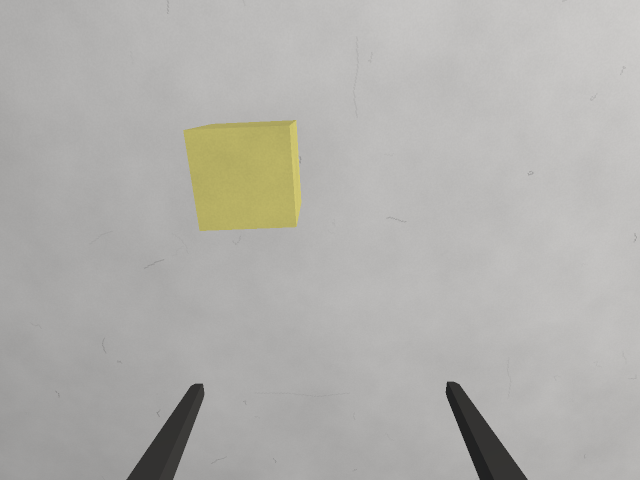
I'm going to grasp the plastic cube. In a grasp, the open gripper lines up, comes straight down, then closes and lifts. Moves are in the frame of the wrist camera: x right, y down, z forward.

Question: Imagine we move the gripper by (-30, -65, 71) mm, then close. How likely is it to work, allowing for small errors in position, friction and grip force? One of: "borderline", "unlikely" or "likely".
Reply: likely

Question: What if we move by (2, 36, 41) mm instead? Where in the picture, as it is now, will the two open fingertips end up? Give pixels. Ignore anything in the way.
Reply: (244, 443) and (412, 442)

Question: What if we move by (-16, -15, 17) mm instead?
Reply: (167, 312) and (372, 310)

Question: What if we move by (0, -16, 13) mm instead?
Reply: (218, 313) and (430, 312)

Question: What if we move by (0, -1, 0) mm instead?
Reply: (203, 383) and (446, 381)

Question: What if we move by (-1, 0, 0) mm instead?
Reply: (199, 388) and (441, 387)
